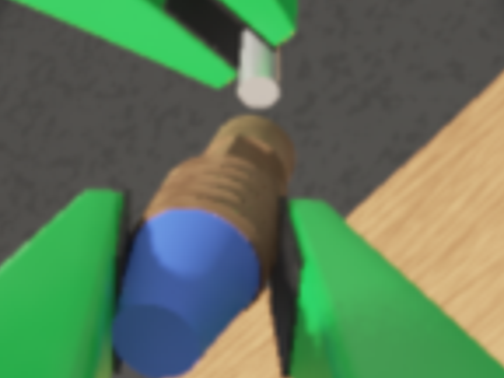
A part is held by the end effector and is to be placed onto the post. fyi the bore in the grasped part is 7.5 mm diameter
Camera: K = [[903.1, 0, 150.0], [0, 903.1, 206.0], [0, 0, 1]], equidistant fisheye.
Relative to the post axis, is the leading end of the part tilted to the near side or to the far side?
Far side

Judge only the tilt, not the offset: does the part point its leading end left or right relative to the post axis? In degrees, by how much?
10° right

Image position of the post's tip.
[258, 91]

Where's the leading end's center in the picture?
[254, 154]

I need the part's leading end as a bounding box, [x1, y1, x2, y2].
[214, 115, 295, 192]

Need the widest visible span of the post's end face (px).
40

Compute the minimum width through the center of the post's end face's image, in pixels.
31

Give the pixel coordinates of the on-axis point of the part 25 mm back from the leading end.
[214, 229]

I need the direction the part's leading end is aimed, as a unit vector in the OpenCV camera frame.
[0.31, -0.45, 0.83]

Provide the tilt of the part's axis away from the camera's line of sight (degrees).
27

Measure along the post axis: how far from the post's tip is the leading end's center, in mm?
17.2 mm

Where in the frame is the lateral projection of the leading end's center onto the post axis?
[253, 160]

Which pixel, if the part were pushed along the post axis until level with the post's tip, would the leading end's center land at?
[259, 85]

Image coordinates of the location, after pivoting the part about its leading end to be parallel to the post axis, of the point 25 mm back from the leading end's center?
[244, 277]
